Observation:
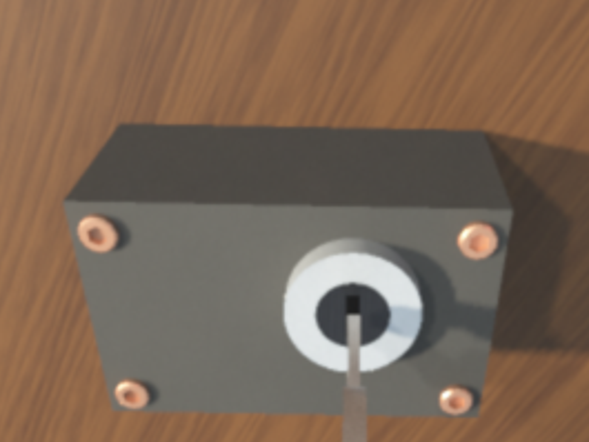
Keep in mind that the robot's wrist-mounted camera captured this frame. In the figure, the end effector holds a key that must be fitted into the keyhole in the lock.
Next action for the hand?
It's lined up and straight, so guide it straight in.
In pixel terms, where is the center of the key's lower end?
(353, 326)
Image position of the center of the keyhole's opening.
(352, 316)
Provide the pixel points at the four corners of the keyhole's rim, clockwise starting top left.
(346, 295), (360, 295), (359, 336), (345, 335)
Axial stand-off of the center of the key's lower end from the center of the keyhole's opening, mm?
3.4 mm
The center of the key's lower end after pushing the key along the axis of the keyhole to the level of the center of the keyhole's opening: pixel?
(353, 316)
